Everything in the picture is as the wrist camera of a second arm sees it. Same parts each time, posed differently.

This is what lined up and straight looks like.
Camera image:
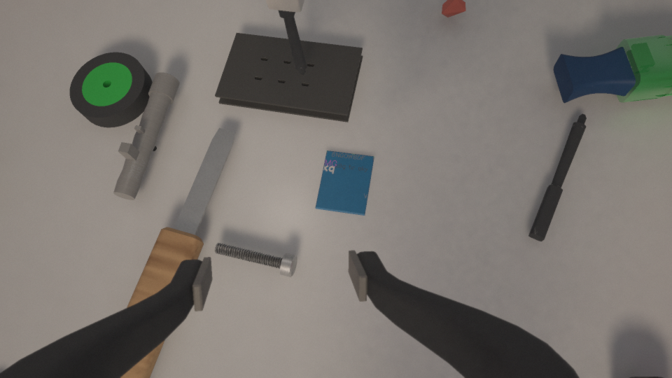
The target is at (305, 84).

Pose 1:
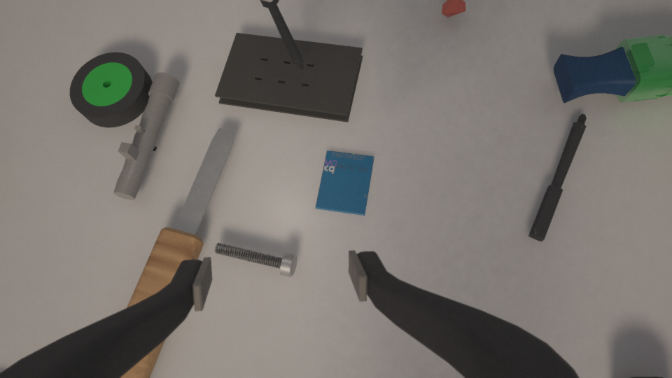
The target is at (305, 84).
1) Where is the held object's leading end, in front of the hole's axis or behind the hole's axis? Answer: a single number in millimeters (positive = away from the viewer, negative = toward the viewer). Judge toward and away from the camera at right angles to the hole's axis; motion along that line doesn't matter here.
3.3

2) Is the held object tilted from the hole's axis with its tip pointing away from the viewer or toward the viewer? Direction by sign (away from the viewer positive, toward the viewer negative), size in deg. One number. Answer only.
-6

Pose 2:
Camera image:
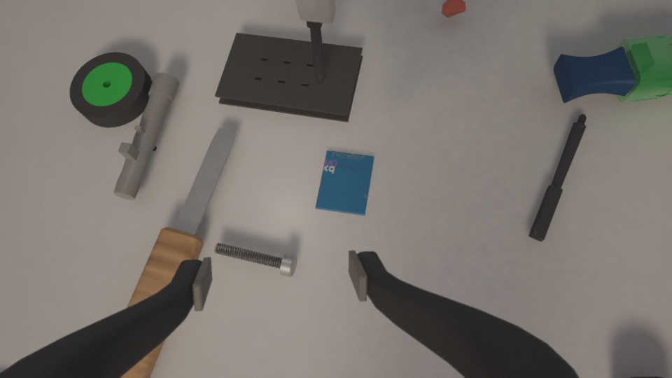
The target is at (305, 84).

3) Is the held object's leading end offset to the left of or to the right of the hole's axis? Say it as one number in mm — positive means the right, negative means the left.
8.9

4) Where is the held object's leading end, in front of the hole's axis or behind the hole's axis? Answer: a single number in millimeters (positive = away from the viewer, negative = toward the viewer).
-6.2

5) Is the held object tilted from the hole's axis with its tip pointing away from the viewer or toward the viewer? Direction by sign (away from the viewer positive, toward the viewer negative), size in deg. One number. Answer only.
0

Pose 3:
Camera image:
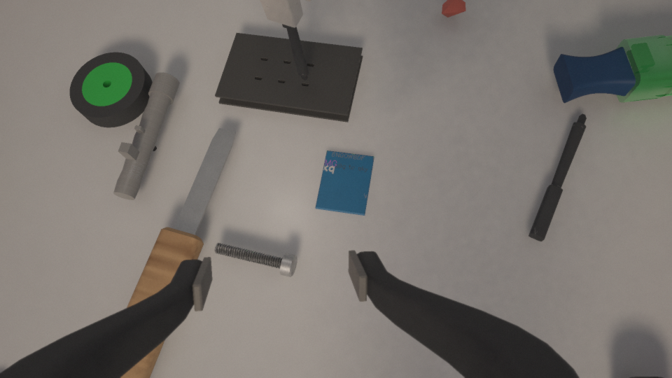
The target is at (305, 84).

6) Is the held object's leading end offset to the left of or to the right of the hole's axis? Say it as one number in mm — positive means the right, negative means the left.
0.5

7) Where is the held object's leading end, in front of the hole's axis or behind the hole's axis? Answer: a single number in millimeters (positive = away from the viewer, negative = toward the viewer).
2.0

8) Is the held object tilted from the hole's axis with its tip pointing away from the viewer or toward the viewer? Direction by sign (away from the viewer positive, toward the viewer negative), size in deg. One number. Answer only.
1

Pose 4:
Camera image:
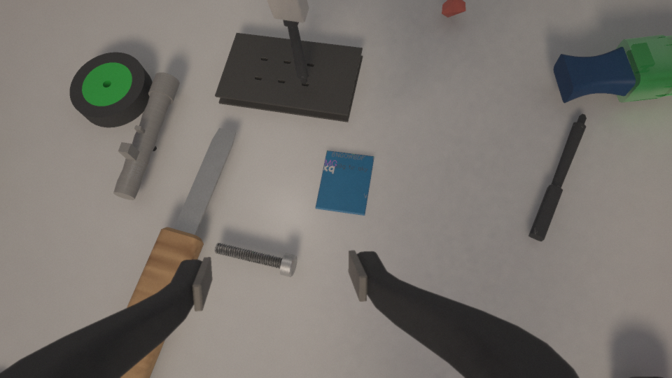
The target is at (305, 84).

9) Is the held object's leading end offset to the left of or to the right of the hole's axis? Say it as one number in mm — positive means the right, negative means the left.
-0.4

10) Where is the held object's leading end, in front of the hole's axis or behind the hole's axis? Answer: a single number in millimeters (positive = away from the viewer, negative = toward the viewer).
-0.9

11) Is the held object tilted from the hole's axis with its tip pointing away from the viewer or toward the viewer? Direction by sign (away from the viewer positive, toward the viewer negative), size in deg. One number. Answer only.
-2

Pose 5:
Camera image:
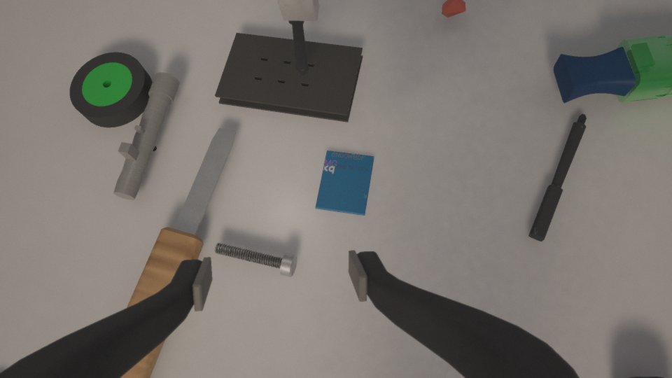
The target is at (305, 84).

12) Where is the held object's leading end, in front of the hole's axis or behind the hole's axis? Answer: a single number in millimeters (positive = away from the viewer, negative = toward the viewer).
-1.5

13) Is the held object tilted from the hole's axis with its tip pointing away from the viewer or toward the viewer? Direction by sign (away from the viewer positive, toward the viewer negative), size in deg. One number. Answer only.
5

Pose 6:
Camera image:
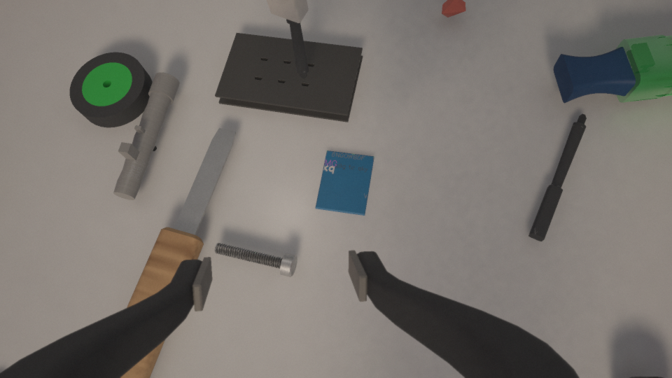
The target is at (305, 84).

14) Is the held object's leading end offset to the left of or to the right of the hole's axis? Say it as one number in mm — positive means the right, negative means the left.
0.2

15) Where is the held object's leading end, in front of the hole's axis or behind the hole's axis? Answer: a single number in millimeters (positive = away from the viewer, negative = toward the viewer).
-2.3

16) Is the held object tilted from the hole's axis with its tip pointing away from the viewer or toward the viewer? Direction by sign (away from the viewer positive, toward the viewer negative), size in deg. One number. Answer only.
1

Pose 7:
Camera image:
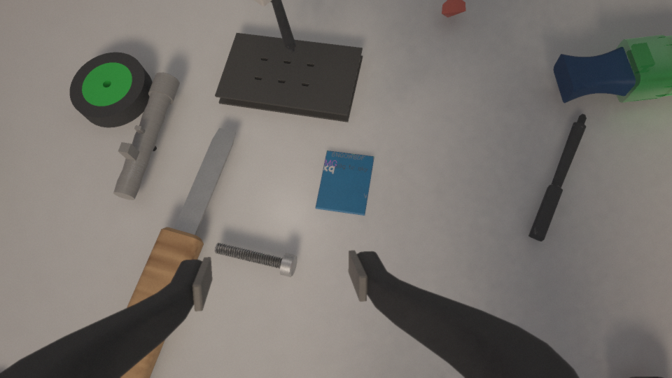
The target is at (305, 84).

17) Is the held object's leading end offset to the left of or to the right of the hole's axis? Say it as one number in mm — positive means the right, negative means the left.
-2.6

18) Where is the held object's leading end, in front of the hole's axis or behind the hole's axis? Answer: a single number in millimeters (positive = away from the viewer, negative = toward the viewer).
9.1

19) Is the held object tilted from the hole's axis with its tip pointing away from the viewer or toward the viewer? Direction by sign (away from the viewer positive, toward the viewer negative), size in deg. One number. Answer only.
8
